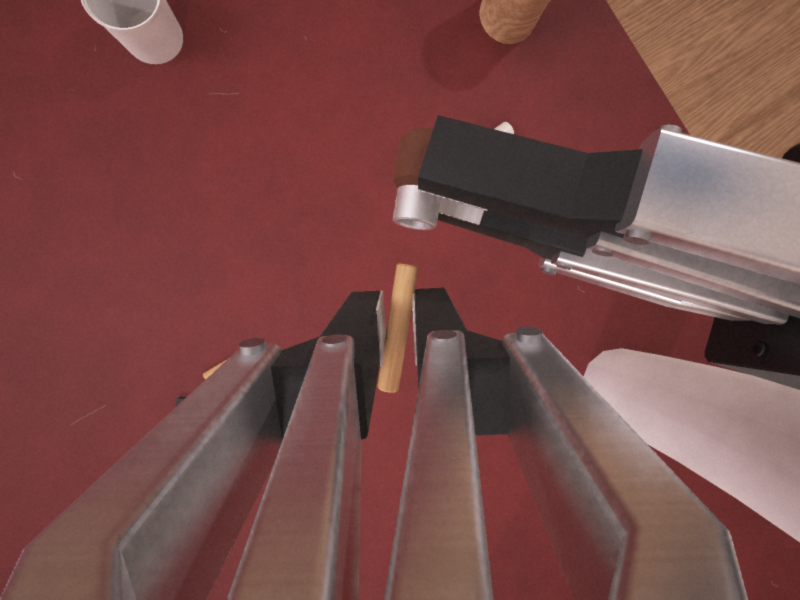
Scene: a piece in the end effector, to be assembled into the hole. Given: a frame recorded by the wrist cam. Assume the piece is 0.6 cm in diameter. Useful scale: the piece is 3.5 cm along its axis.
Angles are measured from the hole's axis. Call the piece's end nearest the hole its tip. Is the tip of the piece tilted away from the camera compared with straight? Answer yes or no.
no
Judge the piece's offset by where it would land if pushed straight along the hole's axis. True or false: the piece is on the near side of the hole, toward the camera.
False
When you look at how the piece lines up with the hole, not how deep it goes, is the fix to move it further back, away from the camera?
No
